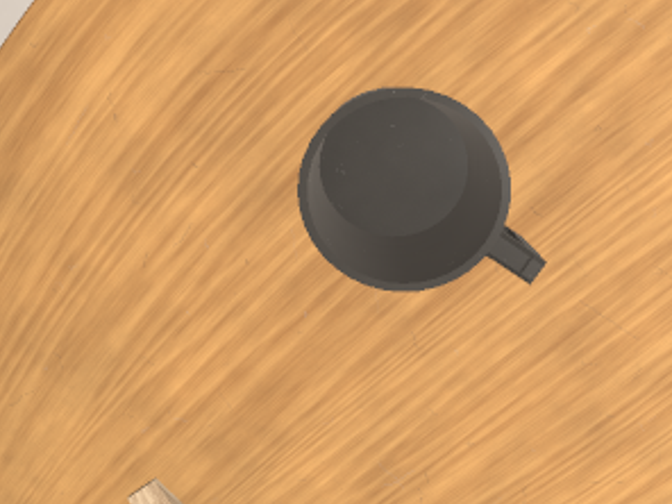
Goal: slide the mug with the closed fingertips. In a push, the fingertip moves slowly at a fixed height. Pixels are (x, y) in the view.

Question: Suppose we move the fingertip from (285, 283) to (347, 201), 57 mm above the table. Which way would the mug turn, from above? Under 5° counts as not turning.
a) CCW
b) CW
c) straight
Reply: b
